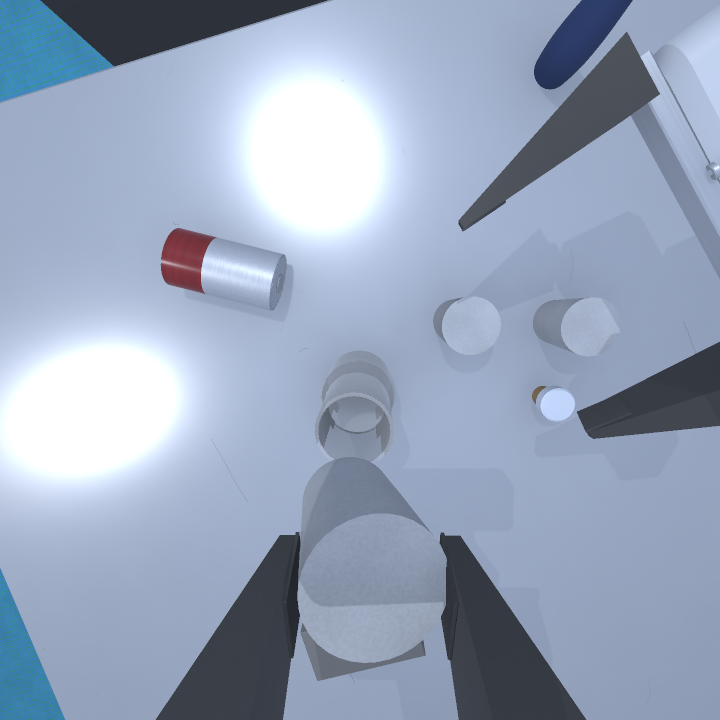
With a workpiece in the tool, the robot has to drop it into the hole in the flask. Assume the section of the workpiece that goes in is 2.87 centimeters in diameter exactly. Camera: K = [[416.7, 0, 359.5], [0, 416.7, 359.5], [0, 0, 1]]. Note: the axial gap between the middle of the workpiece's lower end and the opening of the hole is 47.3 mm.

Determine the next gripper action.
Swing the workpiece's rear end 9.8 degrees left and 5.8 degrees away from the camera, pivoting on its leading end. Move the workpiece 5.5 mm towards the camera. Then guide it straight in.
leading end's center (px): (347, 500)
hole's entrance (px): (354, 431)
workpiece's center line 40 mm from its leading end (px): (373, 581)
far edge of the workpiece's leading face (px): (344, 544)
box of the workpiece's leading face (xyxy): [302, 457, 391, 544]
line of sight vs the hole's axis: 18.8 degrees
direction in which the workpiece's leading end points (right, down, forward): [-0.16, -0.07, 0.98]
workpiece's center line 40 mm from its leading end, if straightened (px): (338, 598)
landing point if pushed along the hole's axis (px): (353, 444)
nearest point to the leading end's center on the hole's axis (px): (348, 483)
